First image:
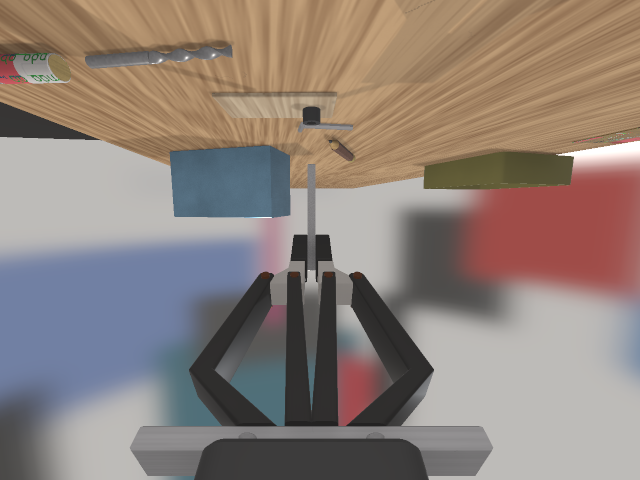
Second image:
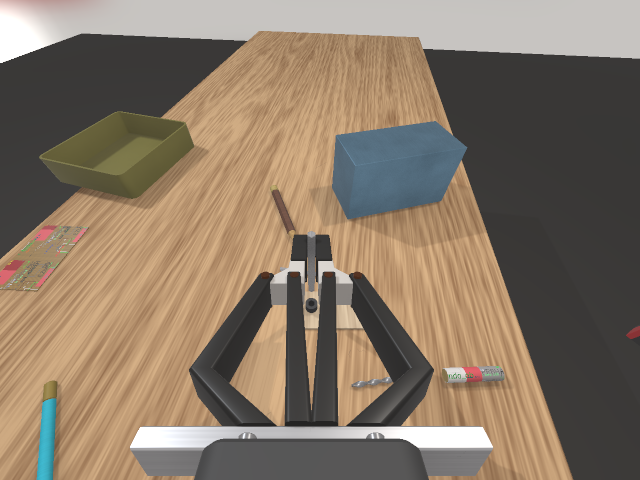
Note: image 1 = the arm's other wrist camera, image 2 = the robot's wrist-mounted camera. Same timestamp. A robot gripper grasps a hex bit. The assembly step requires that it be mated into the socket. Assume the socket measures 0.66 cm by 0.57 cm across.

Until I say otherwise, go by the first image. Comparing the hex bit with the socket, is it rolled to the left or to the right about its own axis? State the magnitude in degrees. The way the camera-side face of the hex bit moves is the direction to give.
Unclear from this view: probably between 10° left and 29° right. I'd look again from closer, or from another side.
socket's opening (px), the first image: [311, 123]
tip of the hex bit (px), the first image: [311, 164]
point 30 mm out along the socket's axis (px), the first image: [311, 171]
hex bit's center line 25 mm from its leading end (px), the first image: [311, 203]
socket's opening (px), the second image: [311, 303]
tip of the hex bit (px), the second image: [311, 289]
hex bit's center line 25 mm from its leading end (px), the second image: [311, 272]
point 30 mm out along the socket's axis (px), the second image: [311, 286]
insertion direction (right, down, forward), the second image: [0.00, 0.65, 0.76]
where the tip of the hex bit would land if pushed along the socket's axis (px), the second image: [311, 303]
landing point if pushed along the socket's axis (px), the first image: [311, 123]
